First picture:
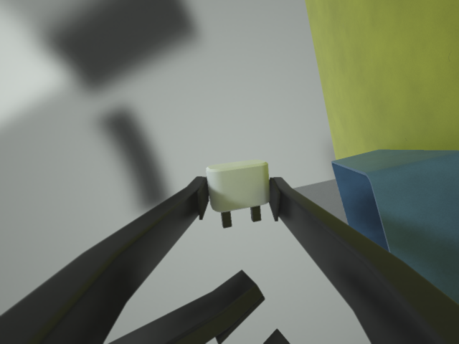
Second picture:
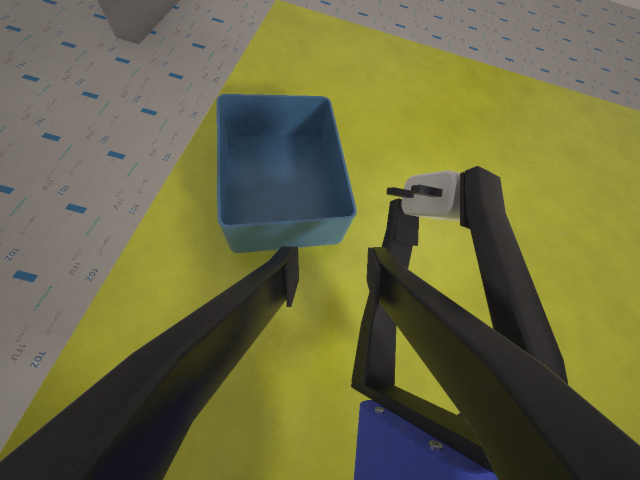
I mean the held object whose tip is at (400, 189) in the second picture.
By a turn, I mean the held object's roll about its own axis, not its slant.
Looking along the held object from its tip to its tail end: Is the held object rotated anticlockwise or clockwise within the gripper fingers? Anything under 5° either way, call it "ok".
clockwise
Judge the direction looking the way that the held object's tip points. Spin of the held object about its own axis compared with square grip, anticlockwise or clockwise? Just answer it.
anticlockwise
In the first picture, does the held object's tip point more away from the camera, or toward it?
away
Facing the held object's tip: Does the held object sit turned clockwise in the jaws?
yes
